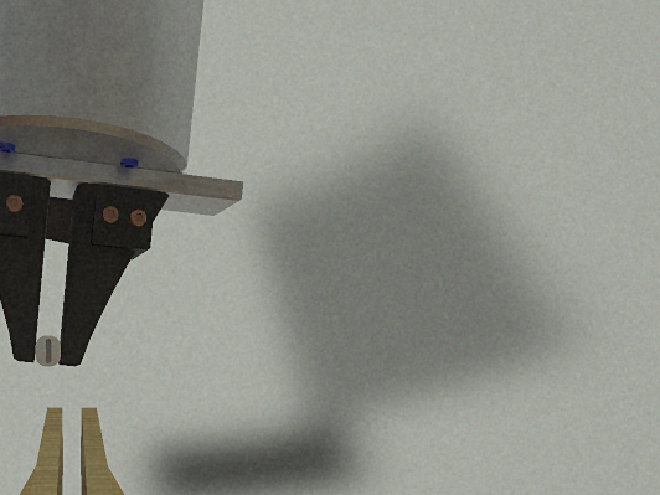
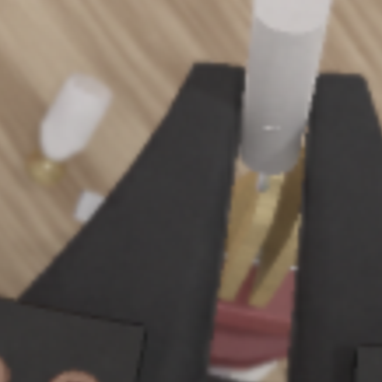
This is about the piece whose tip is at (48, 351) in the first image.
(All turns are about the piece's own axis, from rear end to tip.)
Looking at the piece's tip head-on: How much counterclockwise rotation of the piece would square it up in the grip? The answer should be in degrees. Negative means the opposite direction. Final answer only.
-5
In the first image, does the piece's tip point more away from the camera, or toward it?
Toward
